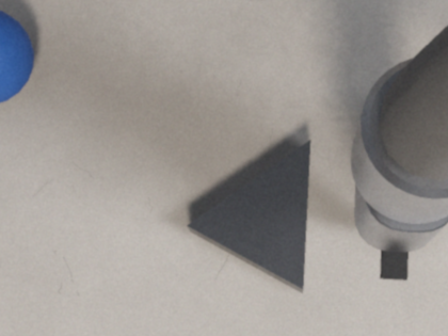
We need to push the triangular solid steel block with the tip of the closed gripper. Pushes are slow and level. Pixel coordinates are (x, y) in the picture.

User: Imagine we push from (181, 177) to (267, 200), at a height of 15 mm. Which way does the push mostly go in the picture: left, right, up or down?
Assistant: right

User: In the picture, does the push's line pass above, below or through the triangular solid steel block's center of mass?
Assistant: Above it

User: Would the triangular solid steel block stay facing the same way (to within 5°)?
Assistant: No
